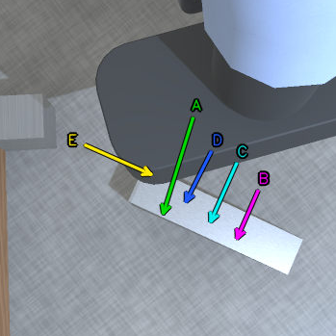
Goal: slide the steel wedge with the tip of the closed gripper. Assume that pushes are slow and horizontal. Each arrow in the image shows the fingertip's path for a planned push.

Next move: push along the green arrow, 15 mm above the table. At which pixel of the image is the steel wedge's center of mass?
[197, 212]

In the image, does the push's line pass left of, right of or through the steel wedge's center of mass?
Left of it

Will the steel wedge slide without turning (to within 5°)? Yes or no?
No
